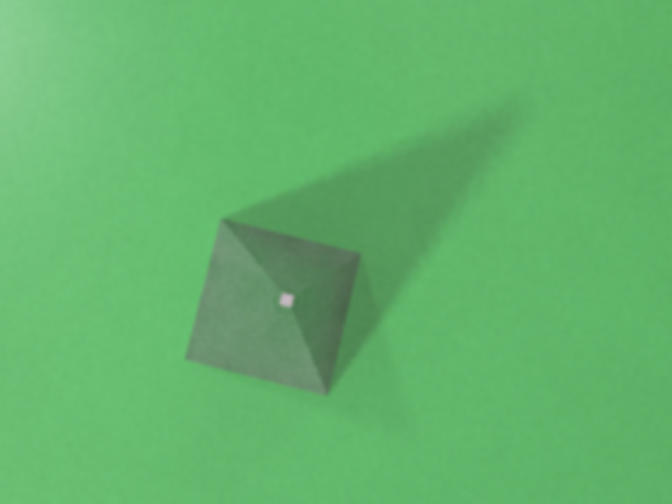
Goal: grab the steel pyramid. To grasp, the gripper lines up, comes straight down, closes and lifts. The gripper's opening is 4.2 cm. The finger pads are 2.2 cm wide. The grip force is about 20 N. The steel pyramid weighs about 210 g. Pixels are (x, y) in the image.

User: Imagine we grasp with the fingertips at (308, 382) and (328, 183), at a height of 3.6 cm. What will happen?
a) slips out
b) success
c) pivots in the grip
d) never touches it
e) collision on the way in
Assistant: b
